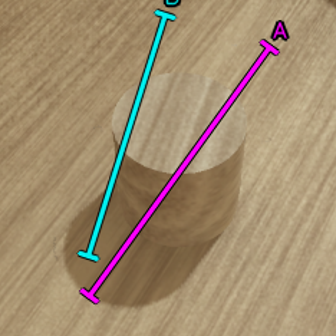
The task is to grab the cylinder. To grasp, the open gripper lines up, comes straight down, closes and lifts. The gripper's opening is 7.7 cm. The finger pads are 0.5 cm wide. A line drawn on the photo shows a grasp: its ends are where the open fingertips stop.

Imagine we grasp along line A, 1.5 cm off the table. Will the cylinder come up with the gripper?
Yes
